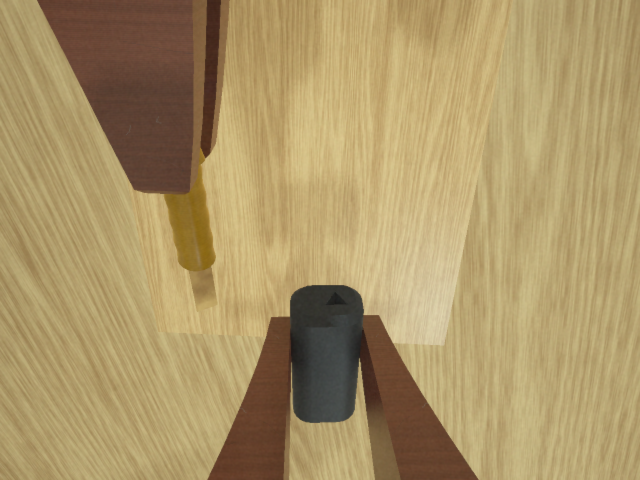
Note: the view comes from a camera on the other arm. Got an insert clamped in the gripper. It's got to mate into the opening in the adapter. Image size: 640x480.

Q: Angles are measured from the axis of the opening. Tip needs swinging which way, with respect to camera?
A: Toward the camera.
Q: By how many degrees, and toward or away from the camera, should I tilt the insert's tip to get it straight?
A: 2 degrees, toward the camera.
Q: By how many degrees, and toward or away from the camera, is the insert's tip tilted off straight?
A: 2 degrees, away from the camera.
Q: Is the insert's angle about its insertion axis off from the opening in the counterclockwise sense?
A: Yes.
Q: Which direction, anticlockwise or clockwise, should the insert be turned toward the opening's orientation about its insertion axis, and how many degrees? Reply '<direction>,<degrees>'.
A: clockwise,26
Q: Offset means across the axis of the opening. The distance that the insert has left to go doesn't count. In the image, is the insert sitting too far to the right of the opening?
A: No
